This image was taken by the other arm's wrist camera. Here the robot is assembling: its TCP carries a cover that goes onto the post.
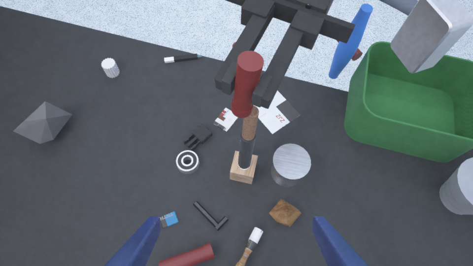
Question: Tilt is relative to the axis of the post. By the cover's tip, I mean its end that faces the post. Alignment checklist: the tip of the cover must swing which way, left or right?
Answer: right

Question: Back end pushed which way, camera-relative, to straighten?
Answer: Toward the camera.

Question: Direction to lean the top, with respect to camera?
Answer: Toward the camera.

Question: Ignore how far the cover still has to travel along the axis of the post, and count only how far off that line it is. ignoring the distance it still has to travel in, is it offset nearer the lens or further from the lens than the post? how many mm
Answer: nearer the lens, 4.4 mm

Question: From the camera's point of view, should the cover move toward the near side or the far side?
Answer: Toward the far side.

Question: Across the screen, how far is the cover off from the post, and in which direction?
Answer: 9.1 mm to the left

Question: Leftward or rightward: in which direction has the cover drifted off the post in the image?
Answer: Leftward
